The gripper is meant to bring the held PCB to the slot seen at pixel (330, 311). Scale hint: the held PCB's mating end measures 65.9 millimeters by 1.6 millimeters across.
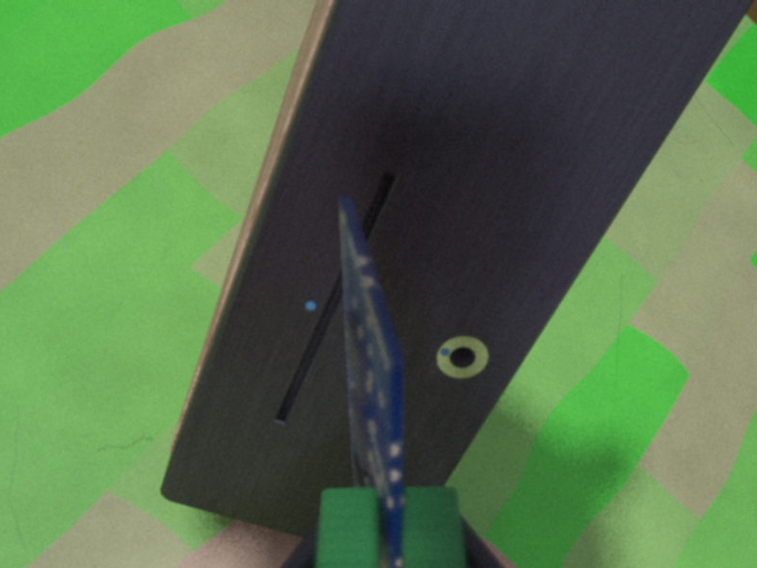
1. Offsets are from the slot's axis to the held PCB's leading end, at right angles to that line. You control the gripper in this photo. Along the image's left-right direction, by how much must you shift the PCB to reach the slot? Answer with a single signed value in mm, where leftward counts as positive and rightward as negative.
+5 mm
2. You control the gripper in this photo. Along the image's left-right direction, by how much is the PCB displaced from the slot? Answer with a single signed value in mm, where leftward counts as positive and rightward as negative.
-5 mm
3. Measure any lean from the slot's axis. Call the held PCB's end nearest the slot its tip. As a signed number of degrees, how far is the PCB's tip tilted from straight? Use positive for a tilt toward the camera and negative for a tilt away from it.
+4°
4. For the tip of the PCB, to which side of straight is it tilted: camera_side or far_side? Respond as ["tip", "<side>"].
["tip", "camera_side"]
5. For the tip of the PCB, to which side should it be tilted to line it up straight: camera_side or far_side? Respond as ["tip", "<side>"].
["tip", "far_side"]
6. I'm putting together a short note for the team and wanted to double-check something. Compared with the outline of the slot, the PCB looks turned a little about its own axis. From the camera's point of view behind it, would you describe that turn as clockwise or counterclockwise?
Counterclockwise
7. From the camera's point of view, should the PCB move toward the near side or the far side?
Toward the far side.
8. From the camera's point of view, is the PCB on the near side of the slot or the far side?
The near side.
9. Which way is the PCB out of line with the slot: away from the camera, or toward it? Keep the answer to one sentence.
It is out of line toward the camera.
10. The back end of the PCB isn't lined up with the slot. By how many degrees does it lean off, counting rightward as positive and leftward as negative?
+11°
